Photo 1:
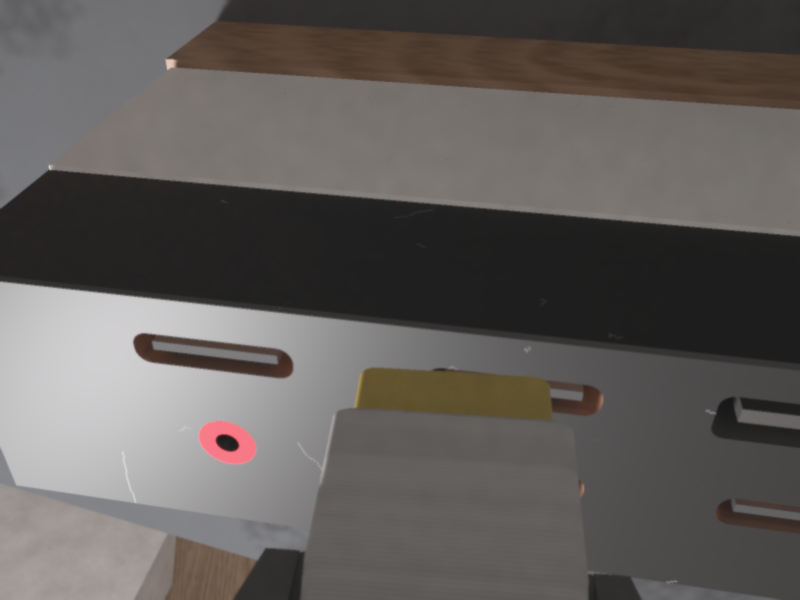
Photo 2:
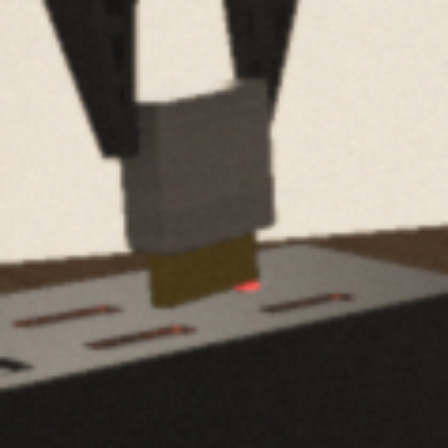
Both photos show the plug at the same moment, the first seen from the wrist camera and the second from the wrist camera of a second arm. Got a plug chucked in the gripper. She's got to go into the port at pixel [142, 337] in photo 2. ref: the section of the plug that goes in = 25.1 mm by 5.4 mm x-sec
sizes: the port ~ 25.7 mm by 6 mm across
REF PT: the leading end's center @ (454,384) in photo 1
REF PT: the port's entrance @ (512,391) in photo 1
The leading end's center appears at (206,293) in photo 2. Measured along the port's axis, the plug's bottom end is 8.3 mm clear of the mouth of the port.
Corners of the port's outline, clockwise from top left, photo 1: (425,365), (605,387), (599,417), (424,396)
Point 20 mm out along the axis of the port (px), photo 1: (503,498)
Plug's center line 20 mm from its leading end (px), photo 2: (198,178)
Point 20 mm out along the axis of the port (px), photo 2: (147,224)
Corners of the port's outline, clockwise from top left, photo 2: (77,344), (179,324), (203,330), (102,352)
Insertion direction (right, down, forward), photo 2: [-0.04, 0.96, 0.29]
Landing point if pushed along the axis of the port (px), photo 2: (203,339)
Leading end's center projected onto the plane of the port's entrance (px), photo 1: (460,346)

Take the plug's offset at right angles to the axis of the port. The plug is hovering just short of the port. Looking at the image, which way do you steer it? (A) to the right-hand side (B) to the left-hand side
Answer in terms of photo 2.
B

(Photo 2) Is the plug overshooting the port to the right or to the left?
right

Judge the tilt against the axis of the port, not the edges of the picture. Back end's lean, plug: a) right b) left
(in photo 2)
b

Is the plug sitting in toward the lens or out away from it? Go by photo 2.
out

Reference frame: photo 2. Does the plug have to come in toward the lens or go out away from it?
in
